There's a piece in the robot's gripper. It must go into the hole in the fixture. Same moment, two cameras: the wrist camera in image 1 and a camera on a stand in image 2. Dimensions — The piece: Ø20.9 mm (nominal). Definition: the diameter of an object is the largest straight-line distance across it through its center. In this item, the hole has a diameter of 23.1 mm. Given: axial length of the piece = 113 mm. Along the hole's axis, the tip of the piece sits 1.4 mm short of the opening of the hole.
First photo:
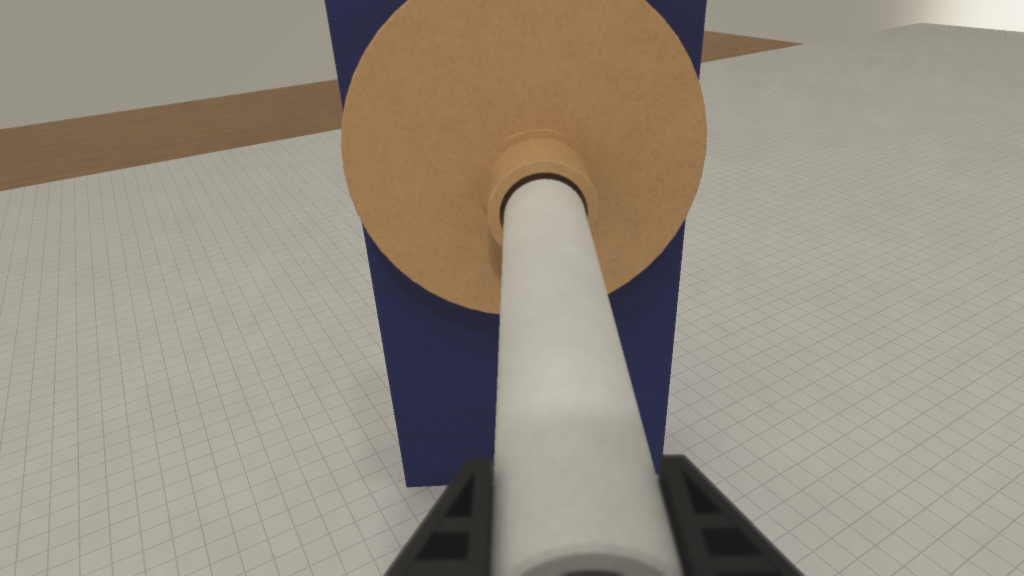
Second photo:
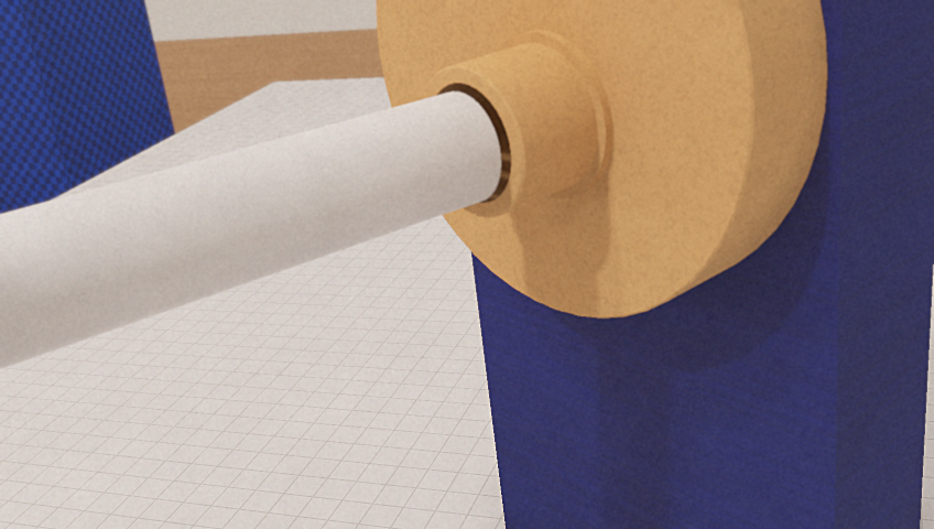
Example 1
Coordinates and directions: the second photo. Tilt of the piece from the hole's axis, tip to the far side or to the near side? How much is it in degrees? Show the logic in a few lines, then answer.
If it were straight, the piece would be seen about 53° from end-on
It's seen about 54° from end-on
Its back end leans 54 - 53 = 1° to the far side, so its tip points to the near side
Answer: 1 deg to the near side
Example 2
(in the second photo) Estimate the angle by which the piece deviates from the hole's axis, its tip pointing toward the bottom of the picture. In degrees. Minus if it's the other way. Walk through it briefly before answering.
Tip at [463, 147]
50 mm back along its center line: [222, 222]
If it were straight, that would be at [228, 232]
The difference has a component of 11.8 px toward the top of the picture
At about 6.29 px/mm, that's 11.8 / 6.29 = 1.9 mm
Its back end leans asin(1.9 / 50) = 2° that way, so its tip points toward the bottom of the picture
Answer: +2
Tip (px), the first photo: [544, 218]
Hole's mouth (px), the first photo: [543, 214]
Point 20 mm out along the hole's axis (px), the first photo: [549, 248]
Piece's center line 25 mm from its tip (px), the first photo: [549, 259]
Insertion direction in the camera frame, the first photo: [-0.03, -0.49, 0.87]
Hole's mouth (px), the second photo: [469, 143]
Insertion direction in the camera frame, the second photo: [0.76, -0.34, 0.56]
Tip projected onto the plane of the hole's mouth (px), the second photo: [469, 145]
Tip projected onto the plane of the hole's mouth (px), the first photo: [544, 216]
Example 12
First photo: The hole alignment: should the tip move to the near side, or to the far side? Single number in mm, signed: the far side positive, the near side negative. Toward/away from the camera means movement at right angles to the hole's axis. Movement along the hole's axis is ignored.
-0.4
